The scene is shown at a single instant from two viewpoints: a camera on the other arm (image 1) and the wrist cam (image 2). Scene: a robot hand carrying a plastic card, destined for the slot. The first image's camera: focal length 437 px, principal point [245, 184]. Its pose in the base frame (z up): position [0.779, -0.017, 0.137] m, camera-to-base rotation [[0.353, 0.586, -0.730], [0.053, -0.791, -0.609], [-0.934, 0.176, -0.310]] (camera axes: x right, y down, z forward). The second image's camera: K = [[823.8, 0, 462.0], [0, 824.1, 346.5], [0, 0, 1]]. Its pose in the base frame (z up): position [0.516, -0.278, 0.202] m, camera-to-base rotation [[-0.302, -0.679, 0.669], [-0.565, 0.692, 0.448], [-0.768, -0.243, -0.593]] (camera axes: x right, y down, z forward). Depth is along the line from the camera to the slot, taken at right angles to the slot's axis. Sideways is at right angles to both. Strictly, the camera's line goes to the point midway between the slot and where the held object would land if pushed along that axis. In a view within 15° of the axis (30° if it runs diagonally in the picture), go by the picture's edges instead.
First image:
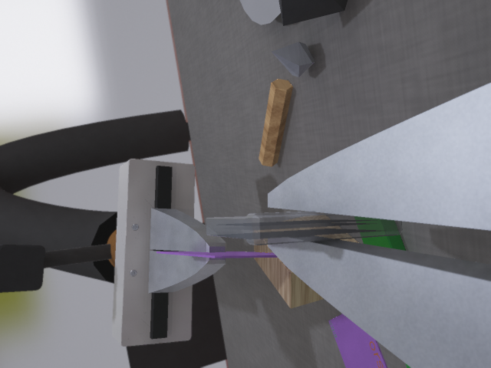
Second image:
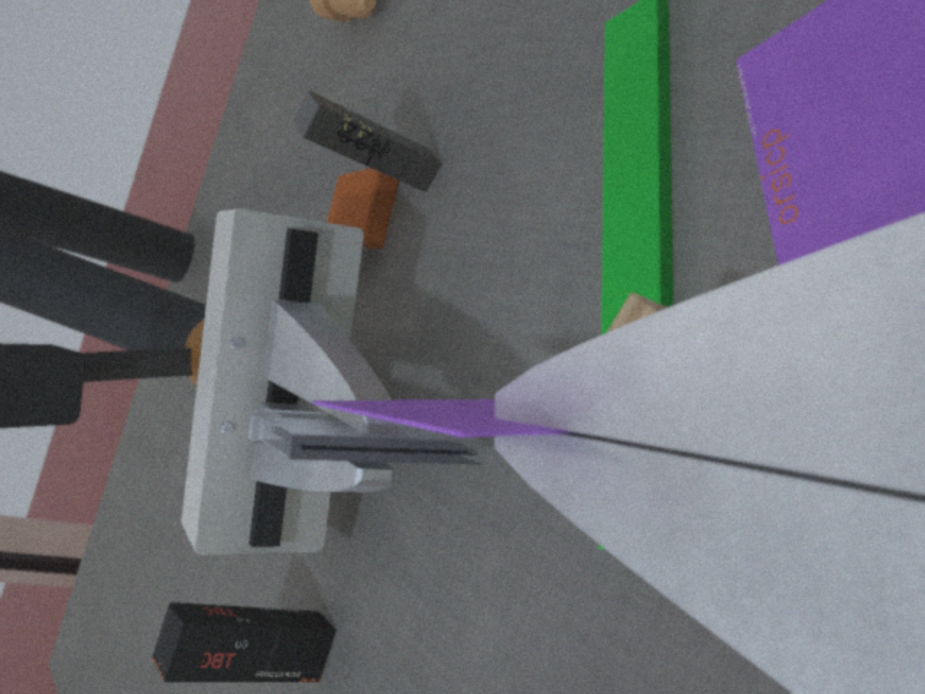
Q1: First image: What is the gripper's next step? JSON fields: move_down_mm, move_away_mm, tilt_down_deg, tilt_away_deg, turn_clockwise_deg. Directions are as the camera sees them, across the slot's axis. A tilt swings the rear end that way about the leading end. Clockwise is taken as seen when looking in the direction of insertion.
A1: {"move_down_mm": -13.8, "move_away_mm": -3.0, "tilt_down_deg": -3, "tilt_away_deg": 0, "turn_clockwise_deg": 4}
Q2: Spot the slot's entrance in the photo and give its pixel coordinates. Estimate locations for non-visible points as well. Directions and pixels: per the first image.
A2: [272, 223]
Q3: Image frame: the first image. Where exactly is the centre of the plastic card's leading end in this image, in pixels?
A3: [273, 256]
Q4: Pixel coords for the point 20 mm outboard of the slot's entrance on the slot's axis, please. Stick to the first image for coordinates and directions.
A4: [250, 222]
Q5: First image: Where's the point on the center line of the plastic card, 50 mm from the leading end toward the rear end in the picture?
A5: [225, 253]
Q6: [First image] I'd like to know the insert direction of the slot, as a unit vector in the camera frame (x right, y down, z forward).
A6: [0.45, -0.07, -0.89]
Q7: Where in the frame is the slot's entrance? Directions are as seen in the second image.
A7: [395, 450]
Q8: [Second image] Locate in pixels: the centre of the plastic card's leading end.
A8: [406, 401]
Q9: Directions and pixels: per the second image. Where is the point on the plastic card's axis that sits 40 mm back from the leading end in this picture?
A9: [473, 412]
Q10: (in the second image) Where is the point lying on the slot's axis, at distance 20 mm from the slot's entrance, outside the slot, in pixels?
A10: [424, 463]
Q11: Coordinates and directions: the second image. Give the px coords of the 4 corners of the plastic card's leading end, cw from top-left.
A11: [317, 400], [485, 399], [485, 402], [317, 404]
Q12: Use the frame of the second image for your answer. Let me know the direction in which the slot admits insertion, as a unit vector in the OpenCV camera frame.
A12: [-0.46, -0.06, 0.89]
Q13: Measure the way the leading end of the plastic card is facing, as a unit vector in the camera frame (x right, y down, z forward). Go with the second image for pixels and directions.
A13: [-0.46, -0.01, 0.89]
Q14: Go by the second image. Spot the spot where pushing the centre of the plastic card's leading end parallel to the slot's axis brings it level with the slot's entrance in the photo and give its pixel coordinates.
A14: [403, 400]
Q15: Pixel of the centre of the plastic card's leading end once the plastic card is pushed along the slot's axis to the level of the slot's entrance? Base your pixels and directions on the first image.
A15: [275, 256]
